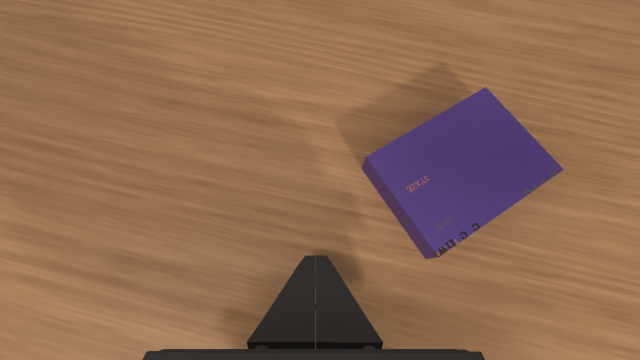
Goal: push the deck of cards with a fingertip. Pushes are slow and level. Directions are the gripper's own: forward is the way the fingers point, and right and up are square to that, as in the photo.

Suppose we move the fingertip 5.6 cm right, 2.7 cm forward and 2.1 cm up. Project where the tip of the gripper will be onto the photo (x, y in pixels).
(419, 193)

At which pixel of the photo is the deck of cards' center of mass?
(457, 168)

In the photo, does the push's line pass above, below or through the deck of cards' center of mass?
Through it

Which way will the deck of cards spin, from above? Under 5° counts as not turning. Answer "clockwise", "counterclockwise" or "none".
none
